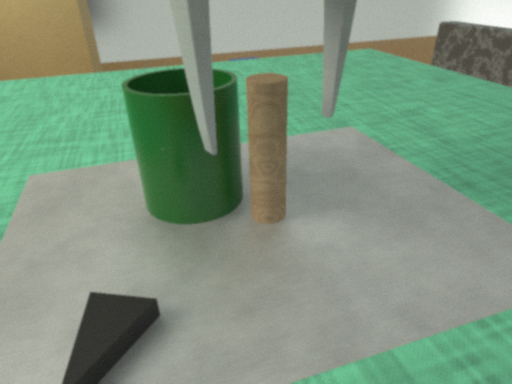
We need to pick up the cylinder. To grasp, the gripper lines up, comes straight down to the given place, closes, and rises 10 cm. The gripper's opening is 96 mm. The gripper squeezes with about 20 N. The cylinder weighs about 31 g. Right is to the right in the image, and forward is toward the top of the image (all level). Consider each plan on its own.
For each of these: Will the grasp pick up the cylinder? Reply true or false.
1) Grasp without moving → true
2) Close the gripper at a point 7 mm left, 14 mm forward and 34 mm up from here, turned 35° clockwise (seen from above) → false
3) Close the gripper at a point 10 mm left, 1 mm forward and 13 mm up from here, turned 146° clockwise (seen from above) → true
